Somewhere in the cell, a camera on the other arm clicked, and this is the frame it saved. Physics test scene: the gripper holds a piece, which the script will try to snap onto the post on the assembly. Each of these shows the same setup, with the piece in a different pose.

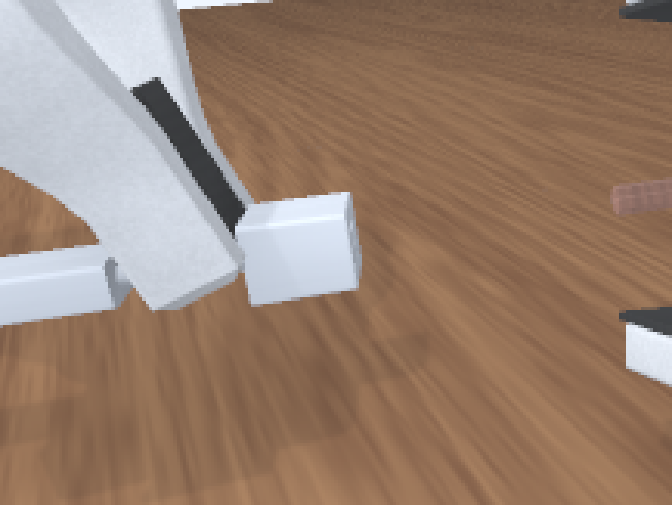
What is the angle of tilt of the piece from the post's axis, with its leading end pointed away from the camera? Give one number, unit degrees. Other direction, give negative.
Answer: 0.0
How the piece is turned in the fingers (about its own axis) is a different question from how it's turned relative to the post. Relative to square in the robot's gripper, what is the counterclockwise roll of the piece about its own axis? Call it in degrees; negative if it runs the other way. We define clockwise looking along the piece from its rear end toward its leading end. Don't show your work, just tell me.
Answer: 0.0
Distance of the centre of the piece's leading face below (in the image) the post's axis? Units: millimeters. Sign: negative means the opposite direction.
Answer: 0.0
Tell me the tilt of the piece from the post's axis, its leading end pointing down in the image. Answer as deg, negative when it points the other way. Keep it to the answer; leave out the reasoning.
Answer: 0.0

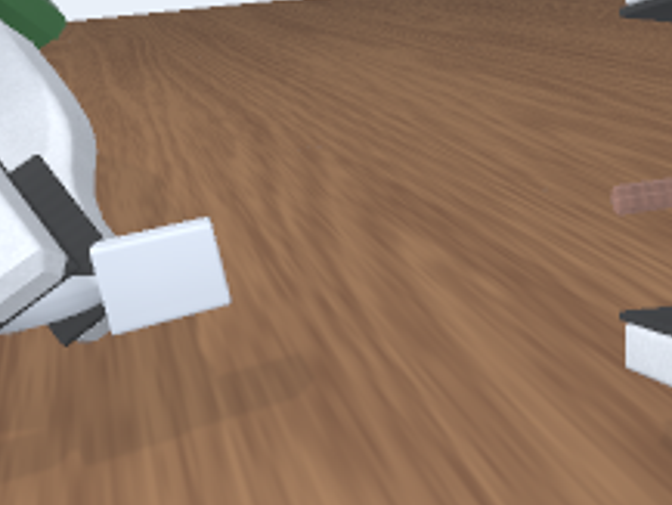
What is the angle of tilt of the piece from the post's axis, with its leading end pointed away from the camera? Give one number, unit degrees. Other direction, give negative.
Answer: 14.1
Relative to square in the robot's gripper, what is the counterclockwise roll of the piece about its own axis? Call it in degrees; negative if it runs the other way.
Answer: -25.3
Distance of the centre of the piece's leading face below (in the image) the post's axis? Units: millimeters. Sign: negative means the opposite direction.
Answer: 0.0
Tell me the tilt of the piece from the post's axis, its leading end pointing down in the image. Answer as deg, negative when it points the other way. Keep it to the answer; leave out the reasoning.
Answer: -6.2

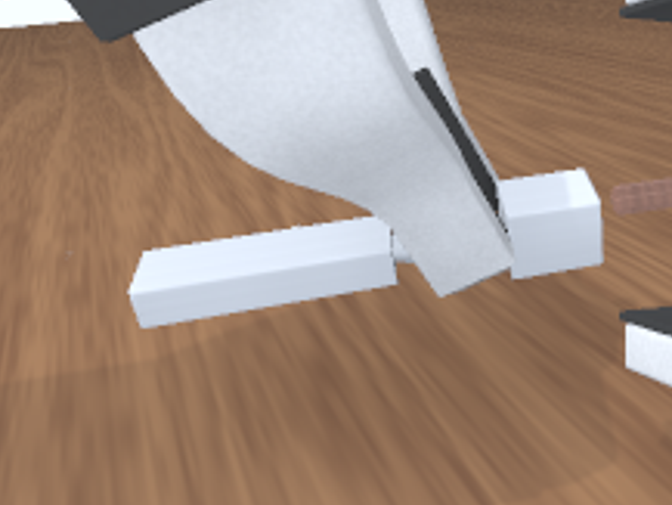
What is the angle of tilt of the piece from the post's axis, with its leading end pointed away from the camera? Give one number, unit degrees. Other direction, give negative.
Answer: 1.5
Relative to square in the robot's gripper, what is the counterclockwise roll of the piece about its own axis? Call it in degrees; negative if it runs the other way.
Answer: 3.4
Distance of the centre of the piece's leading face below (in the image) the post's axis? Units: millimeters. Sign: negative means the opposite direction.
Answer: 2.0
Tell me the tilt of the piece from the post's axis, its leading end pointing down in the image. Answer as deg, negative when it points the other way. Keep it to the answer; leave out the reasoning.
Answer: -0.8

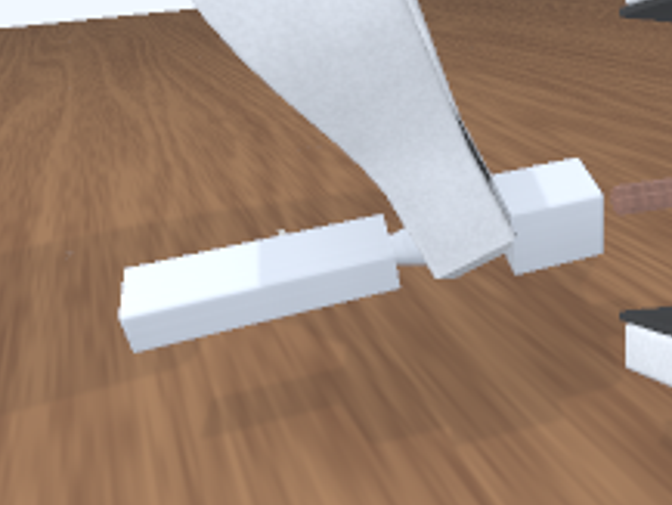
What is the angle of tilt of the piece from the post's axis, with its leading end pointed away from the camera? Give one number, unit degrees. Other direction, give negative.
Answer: 6.8
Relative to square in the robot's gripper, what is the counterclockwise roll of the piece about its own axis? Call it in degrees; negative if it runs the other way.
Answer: -17.6
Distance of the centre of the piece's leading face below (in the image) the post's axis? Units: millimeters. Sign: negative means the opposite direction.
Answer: 0.1
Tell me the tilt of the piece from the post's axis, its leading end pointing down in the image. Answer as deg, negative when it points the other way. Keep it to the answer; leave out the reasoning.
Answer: -4.4

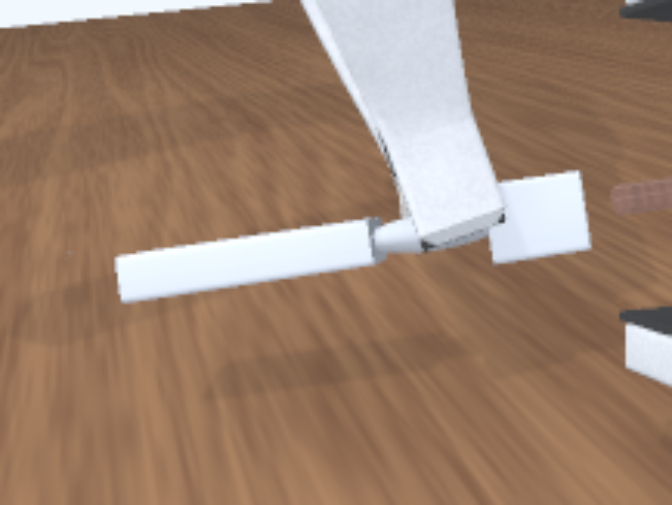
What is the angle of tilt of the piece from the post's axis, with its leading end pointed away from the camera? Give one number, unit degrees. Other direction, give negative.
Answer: -6.1
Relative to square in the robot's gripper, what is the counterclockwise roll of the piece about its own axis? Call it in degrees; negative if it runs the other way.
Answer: -5.5
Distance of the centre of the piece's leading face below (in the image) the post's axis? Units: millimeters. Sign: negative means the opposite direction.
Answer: 0.6
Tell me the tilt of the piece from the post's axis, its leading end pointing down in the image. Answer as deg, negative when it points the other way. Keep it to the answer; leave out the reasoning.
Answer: -0.2
